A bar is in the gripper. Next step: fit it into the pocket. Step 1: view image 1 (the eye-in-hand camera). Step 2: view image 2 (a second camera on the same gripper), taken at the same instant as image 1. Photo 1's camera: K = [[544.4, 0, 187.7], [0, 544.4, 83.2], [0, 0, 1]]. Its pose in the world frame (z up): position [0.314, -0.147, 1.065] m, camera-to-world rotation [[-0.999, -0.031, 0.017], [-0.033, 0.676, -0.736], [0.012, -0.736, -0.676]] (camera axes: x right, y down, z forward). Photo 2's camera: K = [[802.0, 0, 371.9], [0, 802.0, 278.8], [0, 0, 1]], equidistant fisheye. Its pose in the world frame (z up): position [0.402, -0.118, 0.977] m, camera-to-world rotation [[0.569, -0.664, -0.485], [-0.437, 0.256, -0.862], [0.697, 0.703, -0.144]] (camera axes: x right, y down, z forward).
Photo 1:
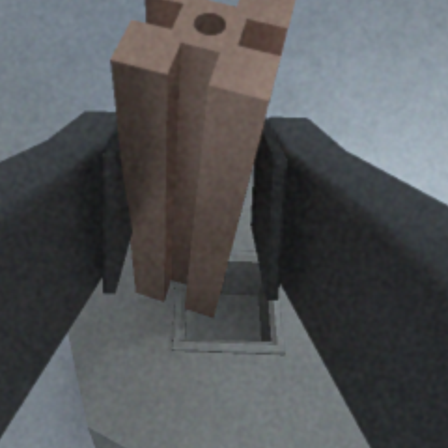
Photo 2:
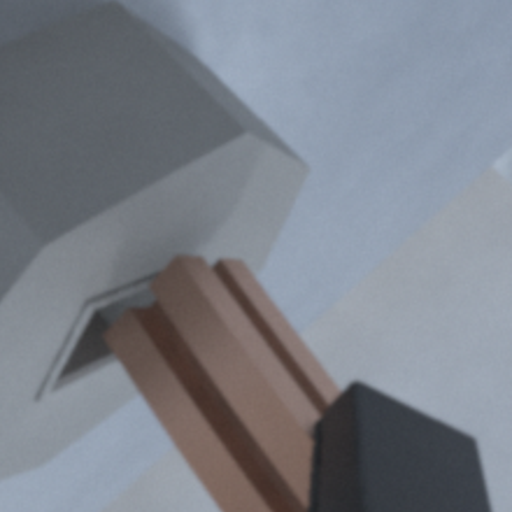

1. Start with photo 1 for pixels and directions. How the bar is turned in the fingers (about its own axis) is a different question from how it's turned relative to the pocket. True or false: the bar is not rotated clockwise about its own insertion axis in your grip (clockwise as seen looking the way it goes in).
False
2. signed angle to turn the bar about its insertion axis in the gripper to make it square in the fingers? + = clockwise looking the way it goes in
-15°
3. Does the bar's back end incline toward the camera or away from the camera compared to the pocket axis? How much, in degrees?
toward, 8 degrees
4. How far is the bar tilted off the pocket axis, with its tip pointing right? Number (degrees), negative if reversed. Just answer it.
-2
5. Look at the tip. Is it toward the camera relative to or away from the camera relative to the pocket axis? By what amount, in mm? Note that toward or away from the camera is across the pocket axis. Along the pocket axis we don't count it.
away, 5.3 mm
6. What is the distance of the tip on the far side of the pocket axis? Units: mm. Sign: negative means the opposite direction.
+5.3
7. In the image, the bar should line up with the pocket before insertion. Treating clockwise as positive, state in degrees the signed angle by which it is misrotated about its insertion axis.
+15°
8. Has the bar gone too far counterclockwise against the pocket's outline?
No
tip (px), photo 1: [186, 266]
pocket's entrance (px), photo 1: [227, 296]
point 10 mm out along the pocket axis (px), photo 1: [229, 276]
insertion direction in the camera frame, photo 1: [-0.01, 0.74, 0.68]
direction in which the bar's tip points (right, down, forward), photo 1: [-0.04, 0.63, 0.78]
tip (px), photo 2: [174, 296]
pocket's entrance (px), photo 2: [116, 333]
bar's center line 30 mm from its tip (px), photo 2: [275, 438]
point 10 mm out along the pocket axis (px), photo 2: [152, 375]
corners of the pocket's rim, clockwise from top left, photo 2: [96, 312], [178, 278], [132, 350], [54, 388]
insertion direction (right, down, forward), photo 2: [-0.70, -0.70, 0.14]
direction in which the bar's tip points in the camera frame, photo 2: [-0.61, -0.75, 0.25]
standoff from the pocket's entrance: 3.0 mm
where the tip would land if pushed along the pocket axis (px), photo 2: [163, 284]
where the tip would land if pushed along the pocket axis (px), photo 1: [186, 272]
